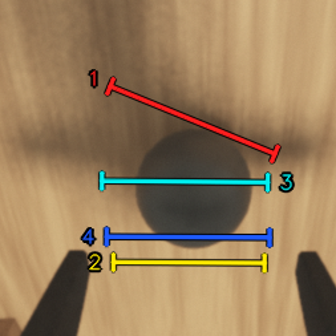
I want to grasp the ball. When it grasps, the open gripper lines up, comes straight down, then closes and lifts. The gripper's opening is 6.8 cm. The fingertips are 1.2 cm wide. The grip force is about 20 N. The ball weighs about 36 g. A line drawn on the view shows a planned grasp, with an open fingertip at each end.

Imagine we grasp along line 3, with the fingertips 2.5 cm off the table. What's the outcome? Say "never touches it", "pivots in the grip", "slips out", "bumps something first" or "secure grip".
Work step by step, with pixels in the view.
Open fingertips: (101, 180) and (267, 182)
Way in: clear.
The fingers overlap it by 2.3 cm from their tips.
Width at the pads: 4.8 cm
Once gripped, the pads press on it about 5° from head-on.
Weight: about 36 g
Center of mass: (193, 187), 0.4 cm horizontally from the middle of where it's gripped
The pads can hold that.
Answer: secure grip
